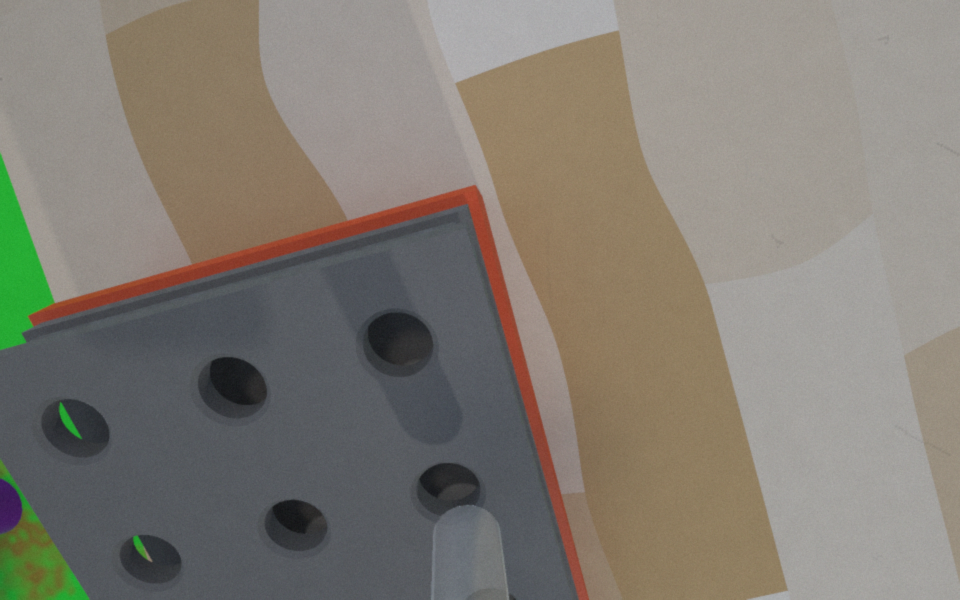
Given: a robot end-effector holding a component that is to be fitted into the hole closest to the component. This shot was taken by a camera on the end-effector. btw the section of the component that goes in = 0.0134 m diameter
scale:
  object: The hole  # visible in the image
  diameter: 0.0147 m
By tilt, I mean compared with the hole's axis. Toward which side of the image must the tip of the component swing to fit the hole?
Right
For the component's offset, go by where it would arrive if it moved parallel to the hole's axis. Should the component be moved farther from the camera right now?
Yes
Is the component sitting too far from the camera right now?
No
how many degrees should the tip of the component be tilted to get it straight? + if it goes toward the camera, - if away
+2°
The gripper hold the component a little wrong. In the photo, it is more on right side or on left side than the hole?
Right side
